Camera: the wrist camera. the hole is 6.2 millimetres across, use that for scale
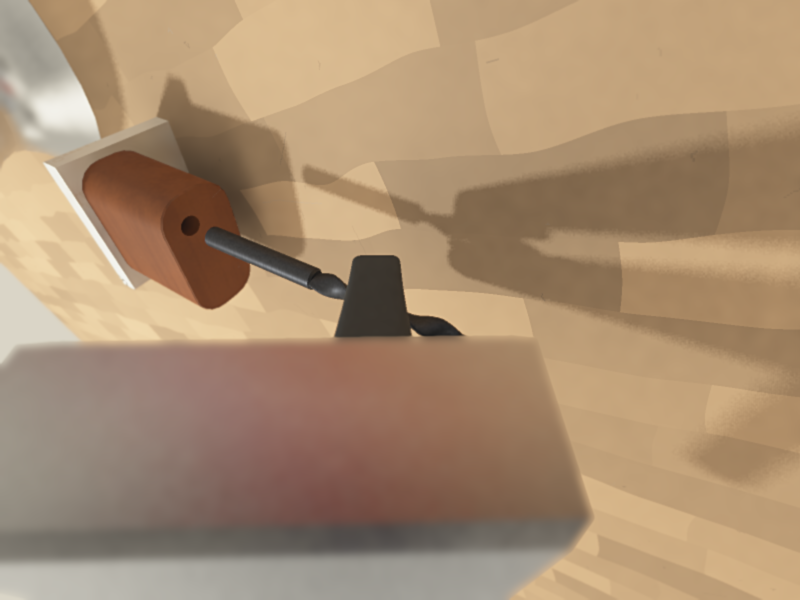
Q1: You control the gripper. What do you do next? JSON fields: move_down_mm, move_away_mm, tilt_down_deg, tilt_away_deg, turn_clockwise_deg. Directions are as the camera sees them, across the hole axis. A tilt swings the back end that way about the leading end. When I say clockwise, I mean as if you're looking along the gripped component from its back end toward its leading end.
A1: {"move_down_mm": 0.0, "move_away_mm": 0.0, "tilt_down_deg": 2, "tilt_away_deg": -1, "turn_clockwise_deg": 0}

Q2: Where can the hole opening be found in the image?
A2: [190, 225]

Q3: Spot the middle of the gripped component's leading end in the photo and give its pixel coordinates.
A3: [212, 235]

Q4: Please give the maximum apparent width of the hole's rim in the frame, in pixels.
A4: 21

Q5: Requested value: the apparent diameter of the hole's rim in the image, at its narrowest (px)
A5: 18

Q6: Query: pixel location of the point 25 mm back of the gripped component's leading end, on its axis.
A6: [280, 264]

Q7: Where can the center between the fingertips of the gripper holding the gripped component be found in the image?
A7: [377, 287]

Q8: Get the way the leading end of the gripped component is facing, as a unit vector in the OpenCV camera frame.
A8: [-0.87, -0.36, 0.33]

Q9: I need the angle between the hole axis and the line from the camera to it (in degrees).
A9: 41.2

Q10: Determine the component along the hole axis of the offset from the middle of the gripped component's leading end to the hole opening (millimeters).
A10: 9

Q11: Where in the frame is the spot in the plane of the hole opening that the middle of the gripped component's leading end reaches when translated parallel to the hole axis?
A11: [190, 225]

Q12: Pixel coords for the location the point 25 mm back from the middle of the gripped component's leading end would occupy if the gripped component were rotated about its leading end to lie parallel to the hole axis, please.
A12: [278, 267]
